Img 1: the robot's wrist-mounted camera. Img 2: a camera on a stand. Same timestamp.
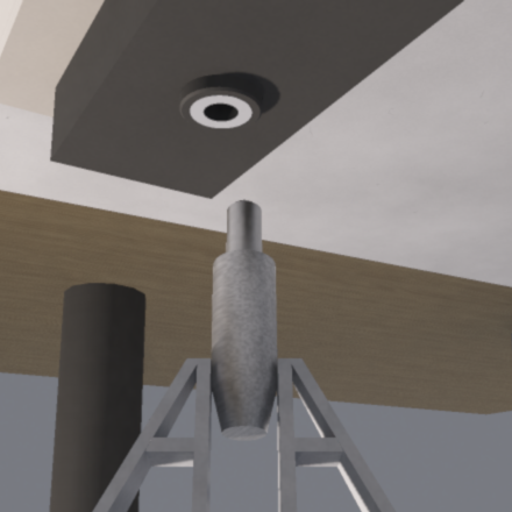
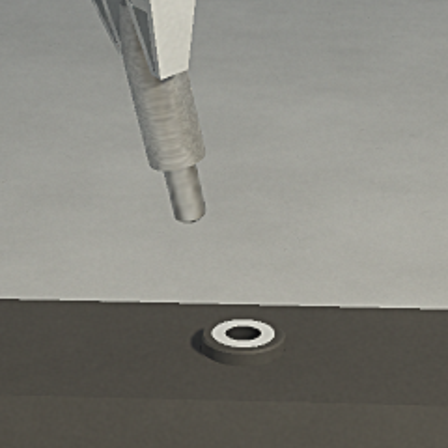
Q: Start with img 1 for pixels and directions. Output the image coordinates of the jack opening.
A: (221, 112)
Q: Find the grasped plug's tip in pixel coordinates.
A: (244, 207)
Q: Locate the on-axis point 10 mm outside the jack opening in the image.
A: (220, 165)
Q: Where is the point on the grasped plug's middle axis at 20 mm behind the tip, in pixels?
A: (244, 318)
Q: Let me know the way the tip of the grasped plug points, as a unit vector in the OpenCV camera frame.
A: [0.00, -0.91, 0.42]
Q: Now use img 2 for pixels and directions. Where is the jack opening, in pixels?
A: (243, 333)
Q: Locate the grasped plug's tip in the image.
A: (191, 217)
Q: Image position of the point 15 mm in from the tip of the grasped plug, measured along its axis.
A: (172, 135)
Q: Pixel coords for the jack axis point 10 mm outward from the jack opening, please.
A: (243, 280)
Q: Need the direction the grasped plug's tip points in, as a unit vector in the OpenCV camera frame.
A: [0.19, 0.82, 0.54]
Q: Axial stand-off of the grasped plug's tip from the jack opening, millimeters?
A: 21.0 mm
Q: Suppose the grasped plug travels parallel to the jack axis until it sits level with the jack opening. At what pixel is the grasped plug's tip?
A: (192, 332)
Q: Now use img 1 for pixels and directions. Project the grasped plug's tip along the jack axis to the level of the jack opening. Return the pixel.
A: (245, 88)
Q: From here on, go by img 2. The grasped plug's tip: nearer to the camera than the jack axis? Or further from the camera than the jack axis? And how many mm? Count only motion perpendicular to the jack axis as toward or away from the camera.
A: 0.4 mm further
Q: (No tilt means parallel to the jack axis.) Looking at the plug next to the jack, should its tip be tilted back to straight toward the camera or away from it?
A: Its tip should be tilted back toward the camera.
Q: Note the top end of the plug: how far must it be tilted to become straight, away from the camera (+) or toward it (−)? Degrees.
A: 5.3°
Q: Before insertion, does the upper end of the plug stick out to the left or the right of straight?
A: left
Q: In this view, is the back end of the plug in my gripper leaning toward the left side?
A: Yes
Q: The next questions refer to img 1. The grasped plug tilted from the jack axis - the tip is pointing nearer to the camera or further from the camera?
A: further
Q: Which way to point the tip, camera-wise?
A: Toward the camera.
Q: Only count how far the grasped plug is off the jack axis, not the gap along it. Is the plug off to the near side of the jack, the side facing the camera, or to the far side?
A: near
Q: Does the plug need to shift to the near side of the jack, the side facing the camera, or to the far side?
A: far
